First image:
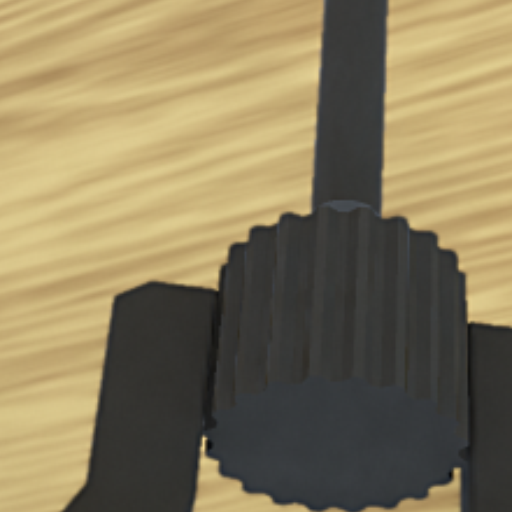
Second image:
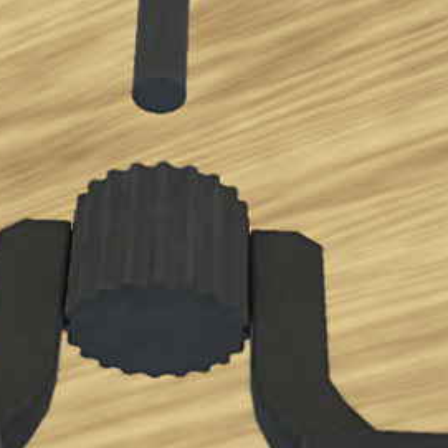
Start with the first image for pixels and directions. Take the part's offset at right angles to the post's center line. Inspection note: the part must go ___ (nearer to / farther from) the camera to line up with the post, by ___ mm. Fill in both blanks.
Farther from, 7 mm

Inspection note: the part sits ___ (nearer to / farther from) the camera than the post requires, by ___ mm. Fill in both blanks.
Nearer to, 7 mm

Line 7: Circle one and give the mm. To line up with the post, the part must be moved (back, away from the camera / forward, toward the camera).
Back, away from the camera, 7 mm
